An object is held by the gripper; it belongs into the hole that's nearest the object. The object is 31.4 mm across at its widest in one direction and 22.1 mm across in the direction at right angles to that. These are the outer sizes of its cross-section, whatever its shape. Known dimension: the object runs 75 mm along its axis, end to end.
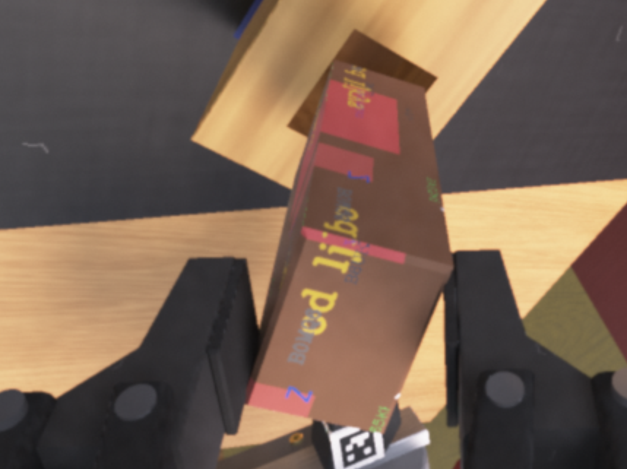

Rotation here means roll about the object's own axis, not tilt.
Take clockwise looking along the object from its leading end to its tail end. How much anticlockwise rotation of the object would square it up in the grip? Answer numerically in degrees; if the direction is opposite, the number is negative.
-21
